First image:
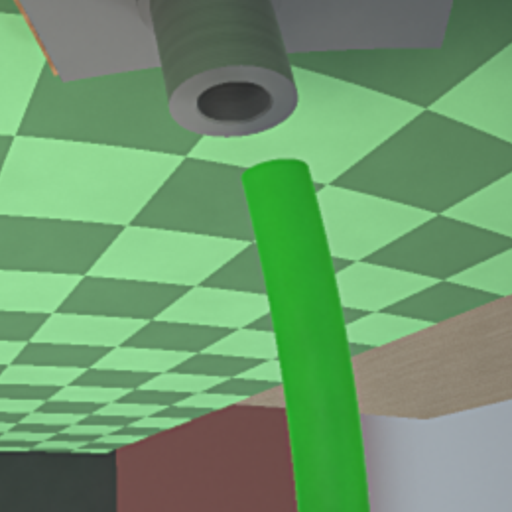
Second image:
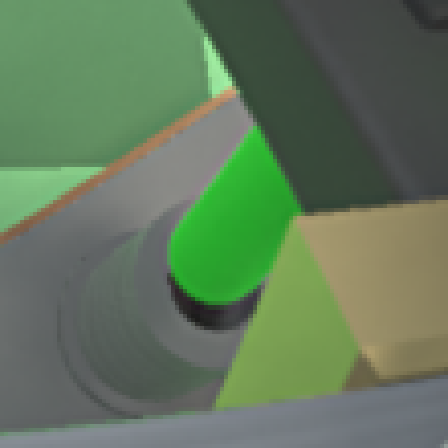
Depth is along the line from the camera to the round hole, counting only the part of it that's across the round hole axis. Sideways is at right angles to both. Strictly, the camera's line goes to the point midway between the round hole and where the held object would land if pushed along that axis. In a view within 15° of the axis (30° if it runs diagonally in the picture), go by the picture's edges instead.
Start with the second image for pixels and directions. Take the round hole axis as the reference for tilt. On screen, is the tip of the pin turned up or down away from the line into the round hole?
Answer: down
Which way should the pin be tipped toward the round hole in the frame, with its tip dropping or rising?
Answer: rising
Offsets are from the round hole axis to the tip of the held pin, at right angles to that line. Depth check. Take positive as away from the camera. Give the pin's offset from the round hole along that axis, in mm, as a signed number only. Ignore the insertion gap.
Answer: -5
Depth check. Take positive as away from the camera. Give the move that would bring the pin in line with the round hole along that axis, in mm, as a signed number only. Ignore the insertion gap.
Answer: +5
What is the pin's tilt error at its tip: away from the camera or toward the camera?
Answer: The tip is off by 5° away from the camera.
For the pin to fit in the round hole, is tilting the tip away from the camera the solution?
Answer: No
